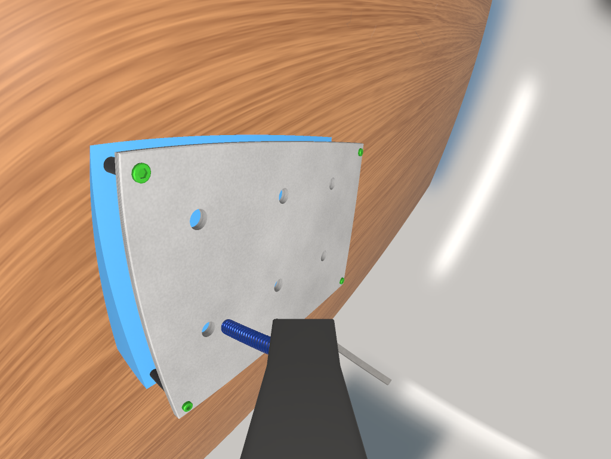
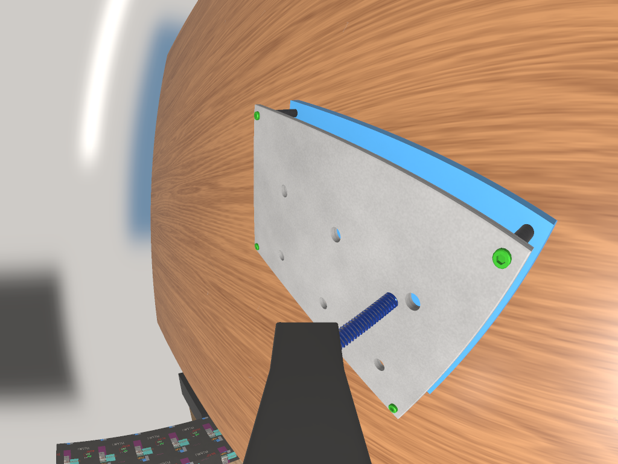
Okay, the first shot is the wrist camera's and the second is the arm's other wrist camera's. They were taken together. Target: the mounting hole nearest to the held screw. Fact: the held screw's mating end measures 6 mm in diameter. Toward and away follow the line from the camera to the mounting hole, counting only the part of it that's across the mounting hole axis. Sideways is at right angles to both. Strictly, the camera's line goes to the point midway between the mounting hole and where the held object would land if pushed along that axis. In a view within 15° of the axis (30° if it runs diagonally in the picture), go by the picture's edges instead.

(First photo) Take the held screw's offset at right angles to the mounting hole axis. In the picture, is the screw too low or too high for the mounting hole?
It's too high in the picture.

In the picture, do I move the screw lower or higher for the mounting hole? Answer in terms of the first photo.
Move it lower in the picture.

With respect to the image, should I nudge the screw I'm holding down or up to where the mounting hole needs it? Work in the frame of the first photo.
down

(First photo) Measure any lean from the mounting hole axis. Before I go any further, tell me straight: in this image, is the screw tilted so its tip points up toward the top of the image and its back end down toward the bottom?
No

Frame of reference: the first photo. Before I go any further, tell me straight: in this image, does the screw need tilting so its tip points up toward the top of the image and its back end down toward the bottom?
Yes

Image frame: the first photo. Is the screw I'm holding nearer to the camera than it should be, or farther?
It's farther than it should be.

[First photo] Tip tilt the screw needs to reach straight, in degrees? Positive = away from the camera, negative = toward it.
-11°
